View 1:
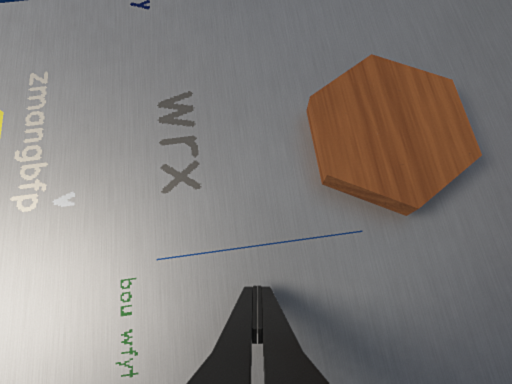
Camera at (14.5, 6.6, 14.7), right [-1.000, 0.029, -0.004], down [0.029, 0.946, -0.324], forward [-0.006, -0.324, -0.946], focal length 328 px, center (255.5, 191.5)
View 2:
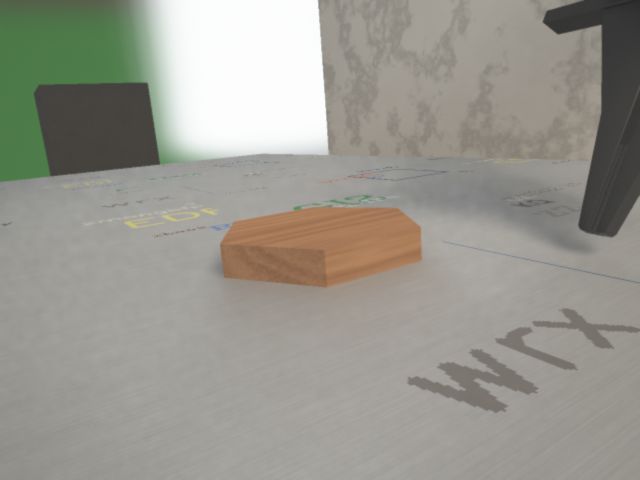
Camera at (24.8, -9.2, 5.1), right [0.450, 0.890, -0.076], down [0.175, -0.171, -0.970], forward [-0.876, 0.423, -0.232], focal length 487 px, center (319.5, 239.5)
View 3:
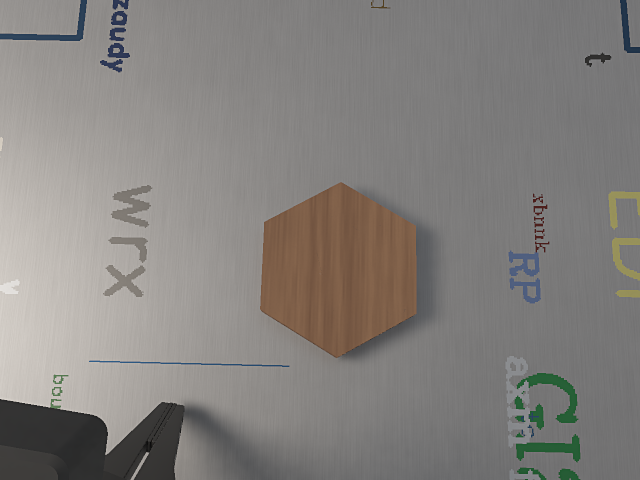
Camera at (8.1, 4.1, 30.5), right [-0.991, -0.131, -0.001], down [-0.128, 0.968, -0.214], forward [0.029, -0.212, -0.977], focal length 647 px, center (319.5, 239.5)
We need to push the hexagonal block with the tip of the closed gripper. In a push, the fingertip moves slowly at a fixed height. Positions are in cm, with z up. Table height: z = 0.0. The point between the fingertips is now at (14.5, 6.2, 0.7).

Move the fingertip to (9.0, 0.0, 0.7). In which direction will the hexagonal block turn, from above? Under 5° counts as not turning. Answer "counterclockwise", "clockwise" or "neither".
neither

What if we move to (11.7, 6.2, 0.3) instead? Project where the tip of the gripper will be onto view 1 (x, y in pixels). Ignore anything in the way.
(321, 290)

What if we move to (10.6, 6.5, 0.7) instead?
(352, 298)

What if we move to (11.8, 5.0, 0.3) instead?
(318, 262)
